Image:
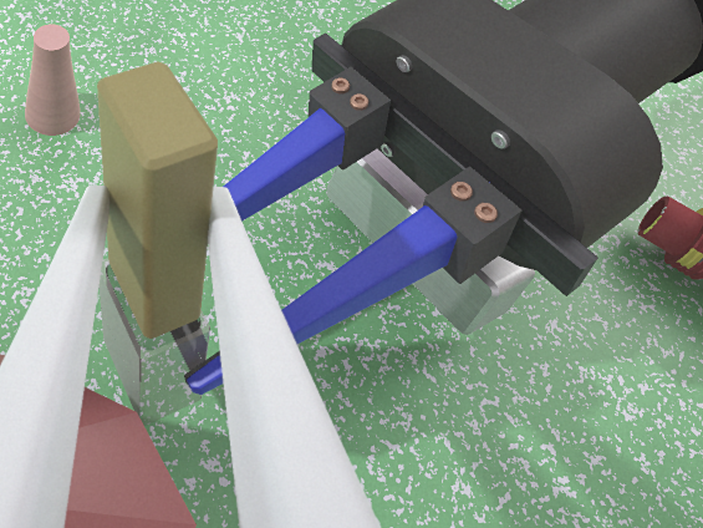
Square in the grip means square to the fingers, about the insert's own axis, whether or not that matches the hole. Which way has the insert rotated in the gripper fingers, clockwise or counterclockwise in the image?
Counterclockwise

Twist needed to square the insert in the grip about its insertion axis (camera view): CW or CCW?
CW

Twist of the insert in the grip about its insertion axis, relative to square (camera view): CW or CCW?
CCW
